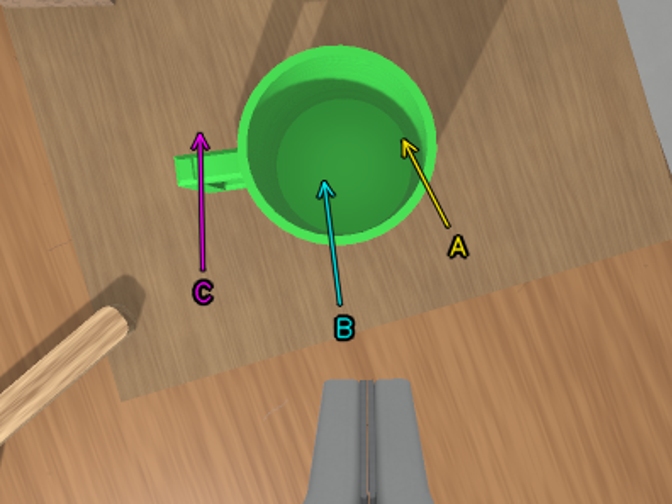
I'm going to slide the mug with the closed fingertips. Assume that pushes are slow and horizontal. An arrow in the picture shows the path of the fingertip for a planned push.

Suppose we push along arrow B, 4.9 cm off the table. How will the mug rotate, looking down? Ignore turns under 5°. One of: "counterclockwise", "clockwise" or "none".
none

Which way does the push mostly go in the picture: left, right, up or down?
up

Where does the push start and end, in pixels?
From (340, 304) to (324, 182)
